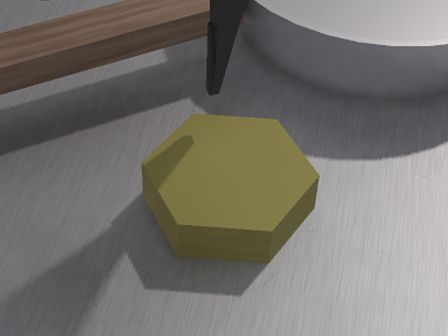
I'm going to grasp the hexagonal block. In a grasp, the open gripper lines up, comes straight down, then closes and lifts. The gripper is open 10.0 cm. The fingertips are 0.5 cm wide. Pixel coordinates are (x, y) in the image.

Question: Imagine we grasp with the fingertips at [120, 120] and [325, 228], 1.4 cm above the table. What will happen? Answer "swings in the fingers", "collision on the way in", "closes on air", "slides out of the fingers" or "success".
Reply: success
